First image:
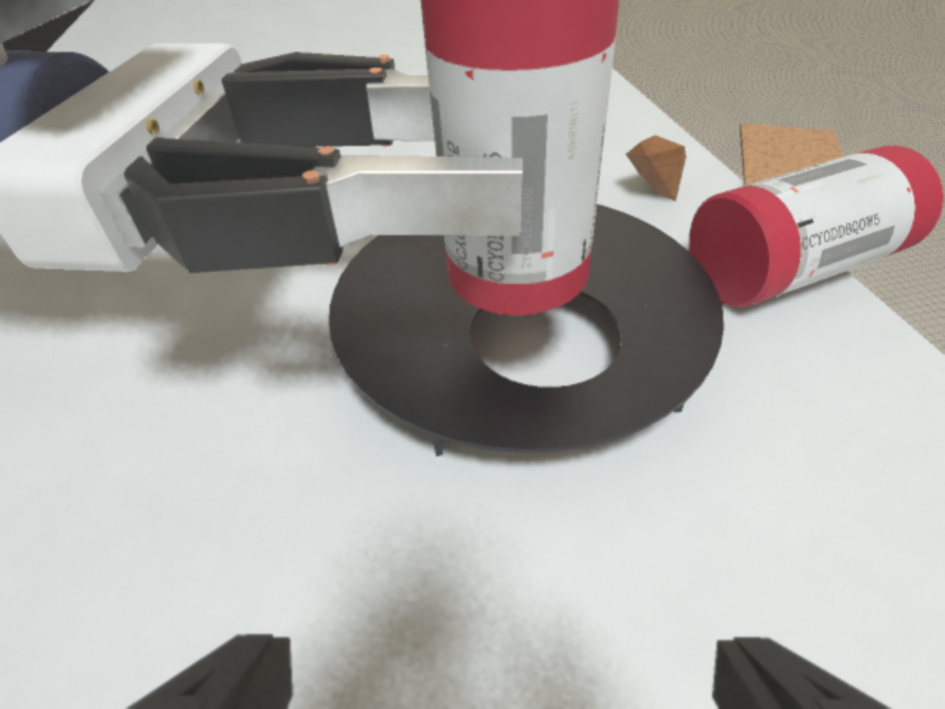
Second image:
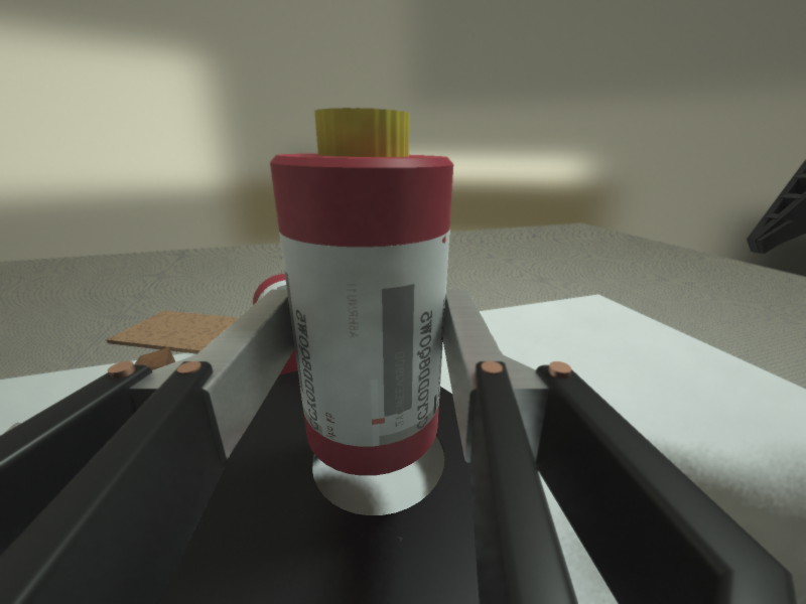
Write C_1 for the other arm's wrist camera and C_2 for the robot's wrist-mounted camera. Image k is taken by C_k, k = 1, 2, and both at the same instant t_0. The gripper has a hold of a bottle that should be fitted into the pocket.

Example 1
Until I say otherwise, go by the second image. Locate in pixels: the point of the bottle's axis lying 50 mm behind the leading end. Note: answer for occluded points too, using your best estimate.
(370, 322)
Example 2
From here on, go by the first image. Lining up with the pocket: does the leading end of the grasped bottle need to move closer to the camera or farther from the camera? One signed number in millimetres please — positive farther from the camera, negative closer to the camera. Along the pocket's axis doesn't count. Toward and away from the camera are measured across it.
-1
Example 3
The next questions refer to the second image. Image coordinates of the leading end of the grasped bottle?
(373, 423)
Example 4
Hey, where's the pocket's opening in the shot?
(379, 453)
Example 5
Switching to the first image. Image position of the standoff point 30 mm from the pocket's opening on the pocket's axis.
(549, 275)
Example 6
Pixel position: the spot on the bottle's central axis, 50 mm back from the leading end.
(518, 155)
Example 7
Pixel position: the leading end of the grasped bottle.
(517, 272)
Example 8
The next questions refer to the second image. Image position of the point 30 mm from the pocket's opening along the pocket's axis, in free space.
(377, 405)
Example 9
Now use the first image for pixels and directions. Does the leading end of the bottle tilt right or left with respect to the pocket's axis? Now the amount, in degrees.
right, 1 deg
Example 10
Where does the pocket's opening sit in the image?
(545, 330)
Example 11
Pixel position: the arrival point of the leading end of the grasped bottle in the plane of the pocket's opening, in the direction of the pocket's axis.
(516, 328)
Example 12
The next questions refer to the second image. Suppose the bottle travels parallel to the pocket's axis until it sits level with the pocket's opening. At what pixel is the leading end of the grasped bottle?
(375, 474)
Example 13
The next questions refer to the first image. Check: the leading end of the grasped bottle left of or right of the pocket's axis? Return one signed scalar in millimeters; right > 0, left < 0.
-13
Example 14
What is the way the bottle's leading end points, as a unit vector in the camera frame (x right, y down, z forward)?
[0.05, 0.70, 0.71]
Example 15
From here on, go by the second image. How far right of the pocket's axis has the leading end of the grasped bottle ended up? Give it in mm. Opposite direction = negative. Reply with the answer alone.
-2
